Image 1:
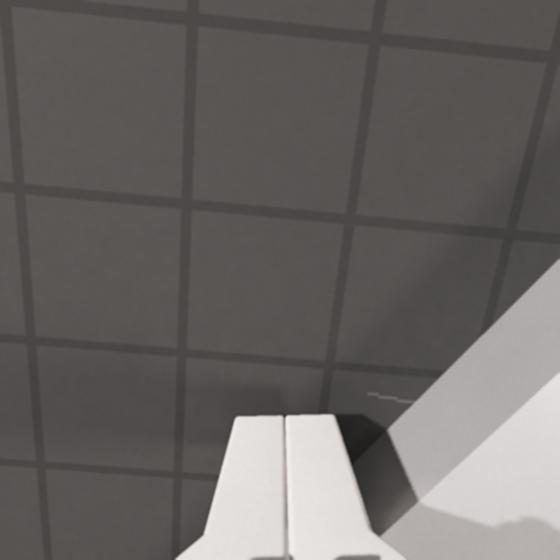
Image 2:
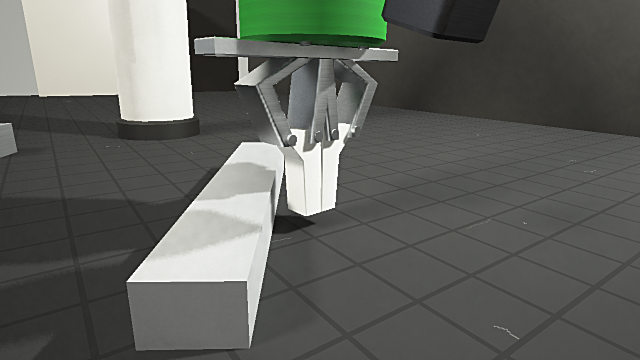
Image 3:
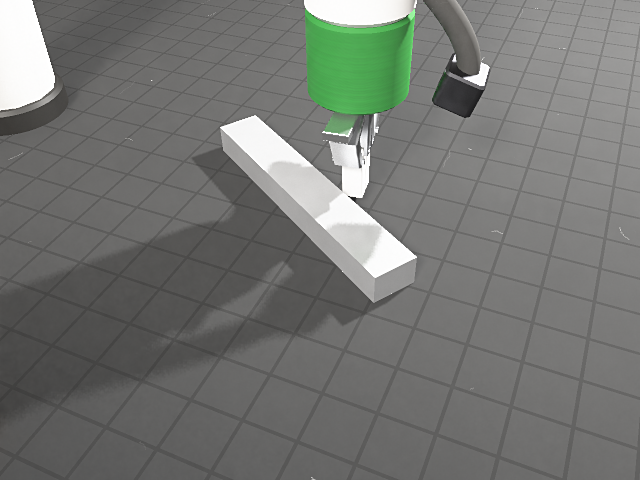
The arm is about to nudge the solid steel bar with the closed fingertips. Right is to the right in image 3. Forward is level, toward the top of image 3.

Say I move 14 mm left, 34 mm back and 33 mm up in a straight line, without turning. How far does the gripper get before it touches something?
About 12 mm
